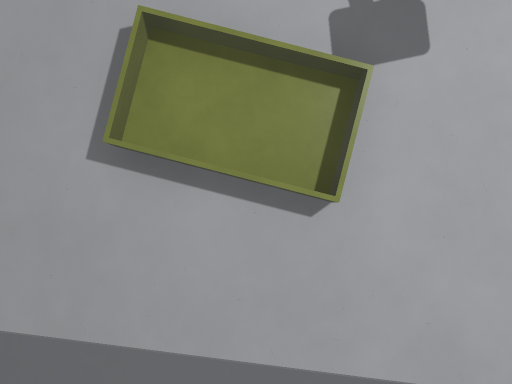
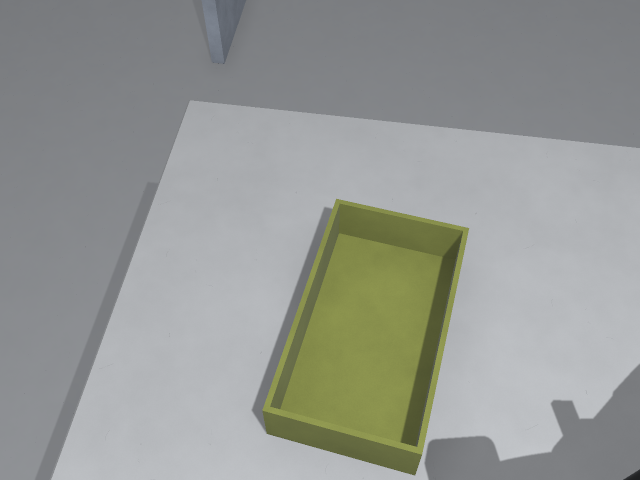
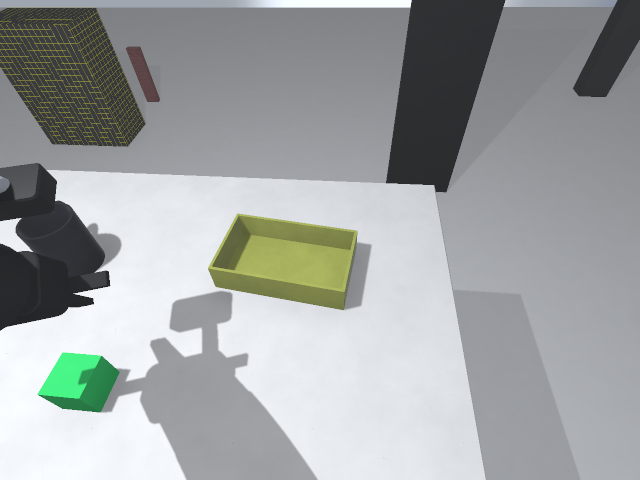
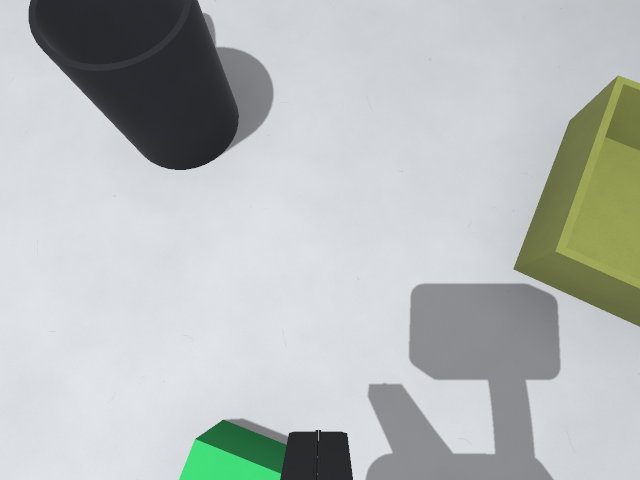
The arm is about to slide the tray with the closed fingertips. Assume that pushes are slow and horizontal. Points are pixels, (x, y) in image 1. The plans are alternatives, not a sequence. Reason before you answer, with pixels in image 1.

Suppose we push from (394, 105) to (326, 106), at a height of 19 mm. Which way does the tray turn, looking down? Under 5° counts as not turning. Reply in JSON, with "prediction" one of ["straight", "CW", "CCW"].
Center of mass: (239, 109)
The line of the push goes through the center of mass.
That leaves almost no lever to turn it.
Answer: {"prediction": "straight"}

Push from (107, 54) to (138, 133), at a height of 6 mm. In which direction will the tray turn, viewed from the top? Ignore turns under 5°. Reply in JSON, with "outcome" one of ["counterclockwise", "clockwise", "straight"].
Center of mass: (239, 109)
Looking along the push, its line passes 83 mm right of the center of mass.
Pushing on the right turns it counterclockwise.
Answer: {"outcome": "counterclockwise"}

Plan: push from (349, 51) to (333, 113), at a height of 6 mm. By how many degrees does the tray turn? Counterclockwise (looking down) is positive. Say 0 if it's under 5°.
Center of mass: (239, 109)
Looking along the push, its line passes 75 mm left of the center of mass.
Pushing on the left turns it clockwise.
Answer: -17

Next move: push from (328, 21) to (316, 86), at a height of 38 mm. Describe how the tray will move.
Center of mass: (239, 109)
Looking along the push, its line passes 56 mm left of the center of mass.
Pushing on the left turns it clockwise.
Answer: It slides, and turns clockwise by about 15° (seen from above).

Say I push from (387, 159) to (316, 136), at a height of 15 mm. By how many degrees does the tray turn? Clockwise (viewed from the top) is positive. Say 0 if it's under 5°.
Center of mass: (239, 109)
Looking along the push, its line passes 2 mm left of the center of mass.
That leaves almost no lever to turn it.
Answer: 0

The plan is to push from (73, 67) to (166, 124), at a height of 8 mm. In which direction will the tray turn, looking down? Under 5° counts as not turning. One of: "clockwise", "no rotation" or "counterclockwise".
Center of mass: (239, 109)
Looking along the push, its line passes 41 mm right of the center of mass.
Pushing on the right turns it counterclockwise.
Answer: counterclockwise
